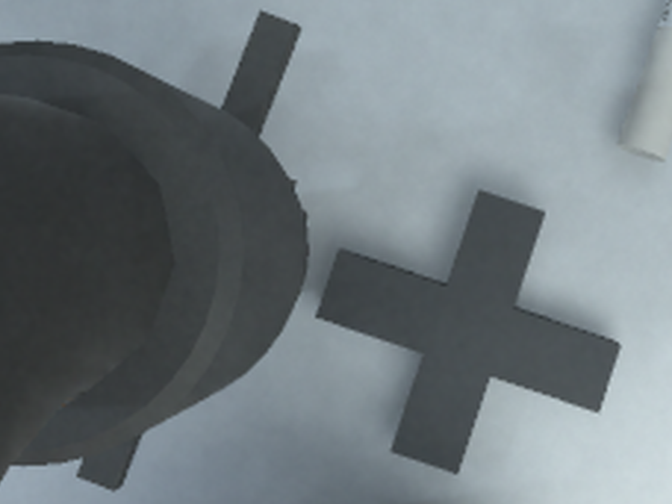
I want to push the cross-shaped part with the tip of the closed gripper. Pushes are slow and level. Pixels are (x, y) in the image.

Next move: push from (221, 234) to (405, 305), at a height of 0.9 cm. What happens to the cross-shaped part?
It slides along with almost no turn.
